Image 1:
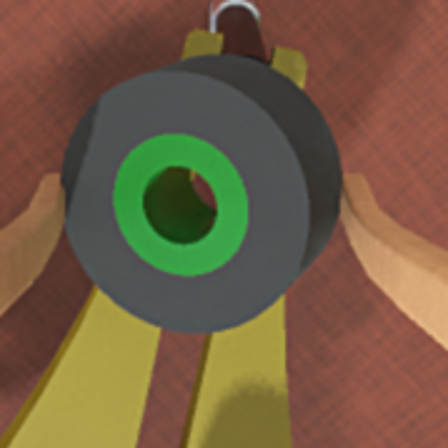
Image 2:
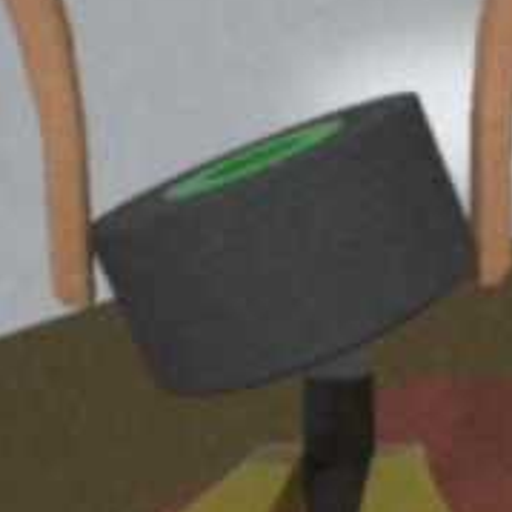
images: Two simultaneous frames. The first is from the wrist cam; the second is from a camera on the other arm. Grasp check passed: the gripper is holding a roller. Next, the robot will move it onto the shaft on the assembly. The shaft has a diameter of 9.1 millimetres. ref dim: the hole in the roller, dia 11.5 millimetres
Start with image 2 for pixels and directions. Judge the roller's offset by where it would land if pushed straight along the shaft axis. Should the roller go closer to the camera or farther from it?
Farther
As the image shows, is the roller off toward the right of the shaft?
No
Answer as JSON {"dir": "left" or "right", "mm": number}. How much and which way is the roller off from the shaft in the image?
{"dir": "left", "mm": 2.0}
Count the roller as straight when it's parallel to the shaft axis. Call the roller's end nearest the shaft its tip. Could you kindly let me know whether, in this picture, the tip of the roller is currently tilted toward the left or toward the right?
The tip is tilted toward the right.
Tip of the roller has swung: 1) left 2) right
2
